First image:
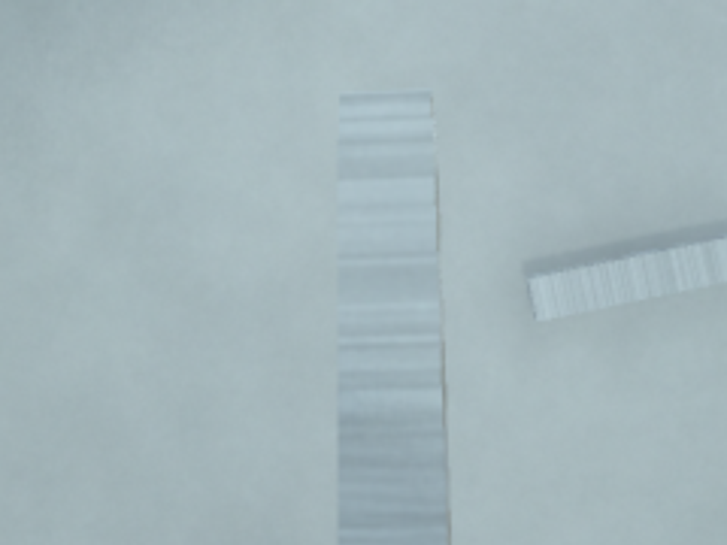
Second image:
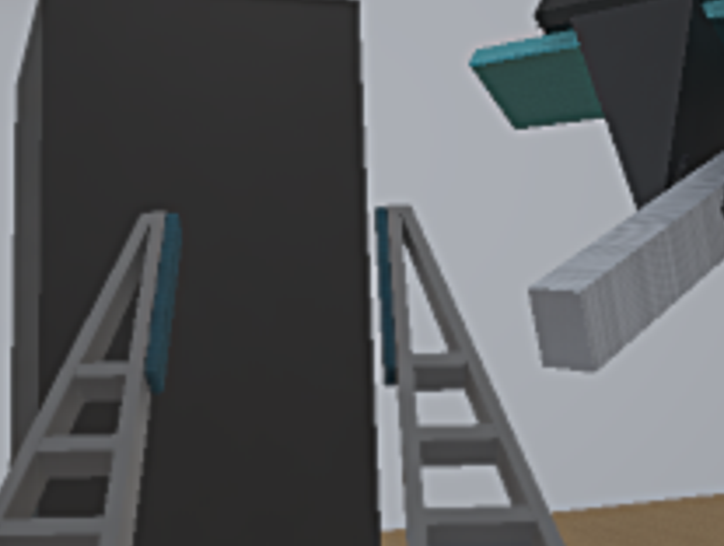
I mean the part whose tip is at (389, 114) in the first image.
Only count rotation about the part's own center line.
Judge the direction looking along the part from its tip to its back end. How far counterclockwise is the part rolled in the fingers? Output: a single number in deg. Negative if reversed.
-3.9

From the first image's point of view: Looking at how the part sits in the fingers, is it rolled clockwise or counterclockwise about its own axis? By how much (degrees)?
3.9° counterclockwise

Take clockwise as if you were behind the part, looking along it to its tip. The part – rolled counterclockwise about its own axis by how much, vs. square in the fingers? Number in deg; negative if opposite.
3.9

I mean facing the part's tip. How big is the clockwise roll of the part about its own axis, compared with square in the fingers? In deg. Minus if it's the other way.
3.9
